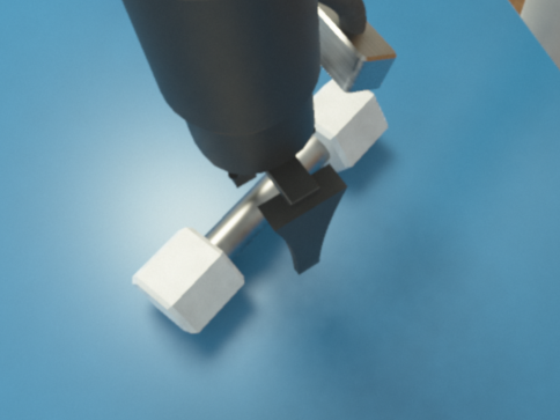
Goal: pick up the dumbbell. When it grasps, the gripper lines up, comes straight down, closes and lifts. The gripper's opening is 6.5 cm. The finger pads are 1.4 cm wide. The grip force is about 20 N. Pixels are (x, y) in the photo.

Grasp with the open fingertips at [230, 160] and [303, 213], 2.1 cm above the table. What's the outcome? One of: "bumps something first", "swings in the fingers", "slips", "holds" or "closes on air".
holds
